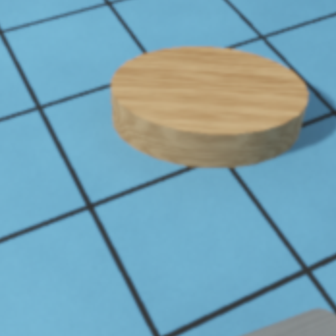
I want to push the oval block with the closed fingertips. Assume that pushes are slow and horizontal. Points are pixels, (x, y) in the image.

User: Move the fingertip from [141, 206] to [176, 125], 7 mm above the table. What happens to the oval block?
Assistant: It slides, and turns clockwise by about 25° (seen from above).
